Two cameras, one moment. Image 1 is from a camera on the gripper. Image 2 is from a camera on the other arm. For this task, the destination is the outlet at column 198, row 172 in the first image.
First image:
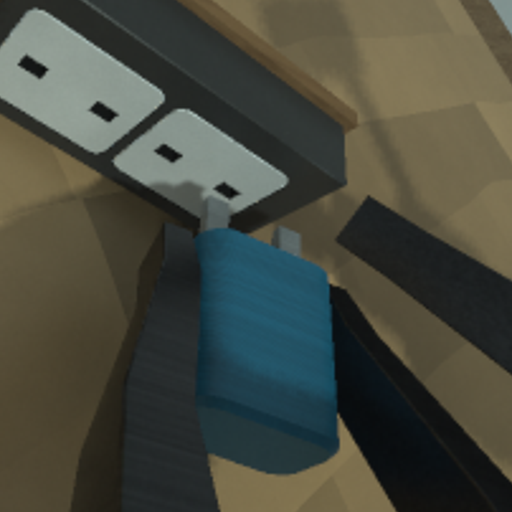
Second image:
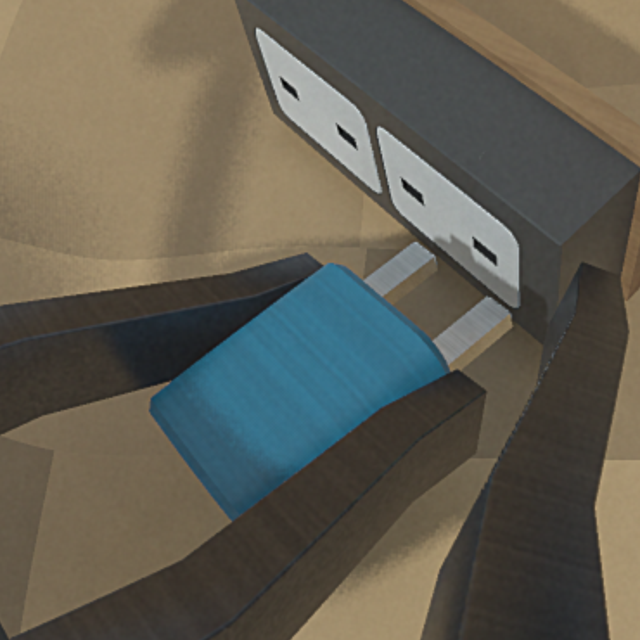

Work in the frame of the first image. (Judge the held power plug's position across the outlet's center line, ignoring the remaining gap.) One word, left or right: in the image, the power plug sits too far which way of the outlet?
right
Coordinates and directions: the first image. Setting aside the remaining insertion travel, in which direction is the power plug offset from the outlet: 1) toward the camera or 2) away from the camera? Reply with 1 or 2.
2
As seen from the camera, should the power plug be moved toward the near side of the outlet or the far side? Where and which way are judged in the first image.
near
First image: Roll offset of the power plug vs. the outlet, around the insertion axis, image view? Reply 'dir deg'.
ccw 13
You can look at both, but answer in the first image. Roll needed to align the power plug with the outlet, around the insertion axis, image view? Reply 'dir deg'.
cw 13
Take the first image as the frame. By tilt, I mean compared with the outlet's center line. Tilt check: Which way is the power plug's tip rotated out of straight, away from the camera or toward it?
The tip is rotated 5° away from the camera.
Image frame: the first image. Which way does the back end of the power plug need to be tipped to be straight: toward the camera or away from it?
The back end needs to be tipped away from the camera.
